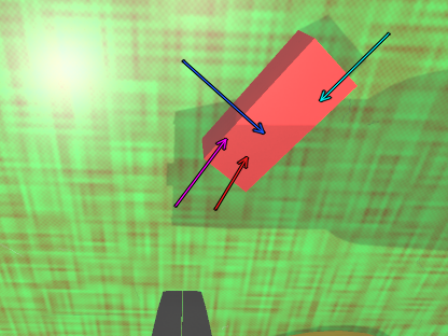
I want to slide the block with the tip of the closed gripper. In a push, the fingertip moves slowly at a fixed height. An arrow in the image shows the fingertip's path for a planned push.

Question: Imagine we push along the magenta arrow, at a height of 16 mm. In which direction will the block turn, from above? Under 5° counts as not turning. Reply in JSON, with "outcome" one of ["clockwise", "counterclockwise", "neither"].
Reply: {"outcome": "clockwise"}
